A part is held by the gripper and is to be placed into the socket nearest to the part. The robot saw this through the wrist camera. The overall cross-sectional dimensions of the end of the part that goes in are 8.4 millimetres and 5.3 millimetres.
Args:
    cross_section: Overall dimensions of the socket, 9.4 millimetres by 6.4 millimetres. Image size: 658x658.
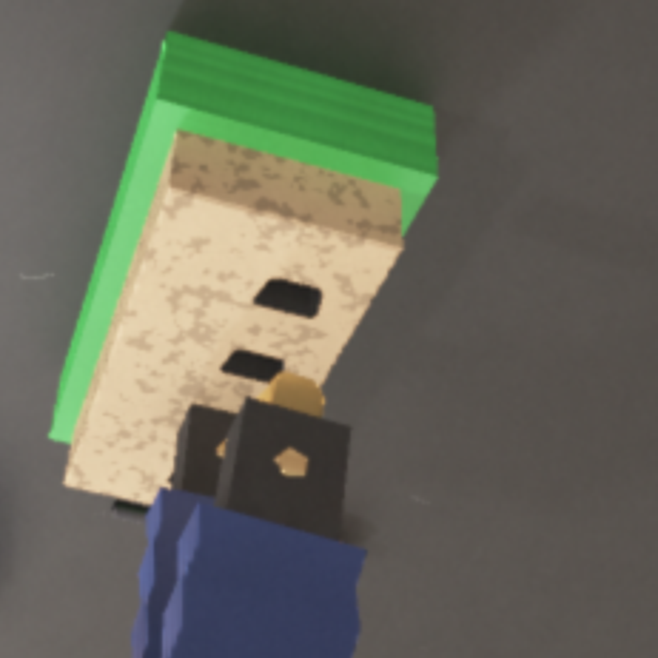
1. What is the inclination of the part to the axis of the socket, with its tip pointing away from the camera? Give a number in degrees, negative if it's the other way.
1

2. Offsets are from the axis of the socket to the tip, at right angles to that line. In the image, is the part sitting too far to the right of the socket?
Yes

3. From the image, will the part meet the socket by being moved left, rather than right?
Yes

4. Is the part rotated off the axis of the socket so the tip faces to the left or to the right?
right

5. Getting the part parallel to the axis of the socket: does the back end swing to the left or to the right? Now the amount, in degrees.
right, 5 deg

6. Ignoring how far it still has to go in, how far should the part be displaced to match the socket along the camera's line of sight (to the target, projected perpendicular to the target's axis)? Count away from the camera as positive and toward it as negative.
+3.7 mm

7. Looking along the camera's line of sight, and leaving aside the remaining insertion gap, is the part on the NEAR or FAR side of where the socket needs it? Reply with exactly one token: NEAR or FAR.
NEAR
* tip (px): (295, 383)
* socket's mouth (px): (290, 297)
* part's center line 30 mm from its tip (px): (263, 598)
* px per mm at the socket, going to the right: 7.4
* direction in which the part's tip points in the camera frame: [0.15, -0.75, 0.64]

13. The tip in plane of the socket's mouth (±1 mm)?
no
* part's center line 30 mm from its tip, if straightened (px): (286, 603)
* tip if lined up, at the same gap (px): (285, 401)
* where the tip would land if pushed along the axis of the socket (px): (299, 279)
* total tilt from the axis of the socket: 5 deg
